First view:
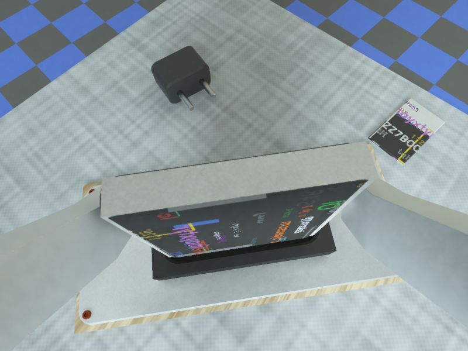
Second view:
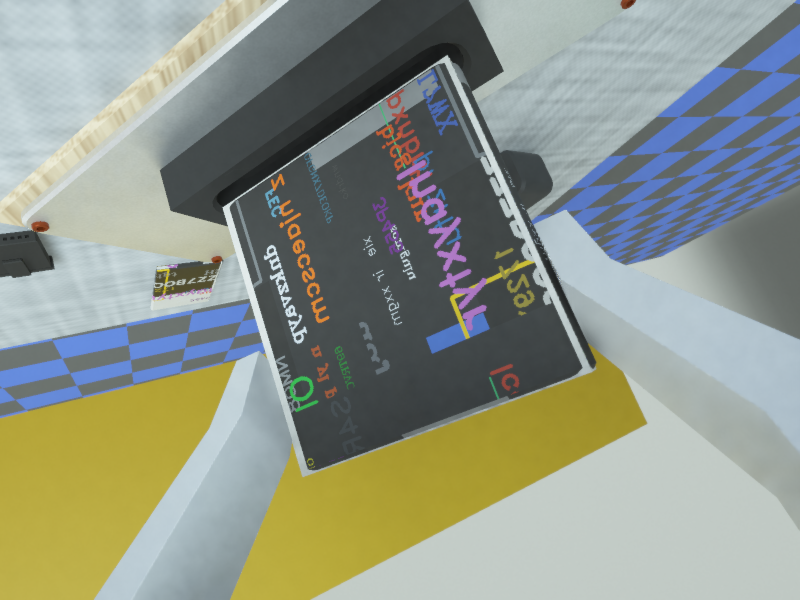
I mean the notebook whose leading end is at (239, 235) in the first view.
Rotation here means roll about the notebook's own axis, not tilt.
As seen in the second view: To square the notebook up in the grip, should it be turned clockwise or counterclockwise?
clockwise
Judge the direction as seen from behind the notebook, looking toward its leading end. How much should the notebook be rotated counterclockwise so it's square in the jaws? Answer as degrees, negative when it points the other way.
-7
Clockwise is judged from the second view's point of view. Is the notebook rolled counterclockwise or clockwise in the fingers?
counterclockwise
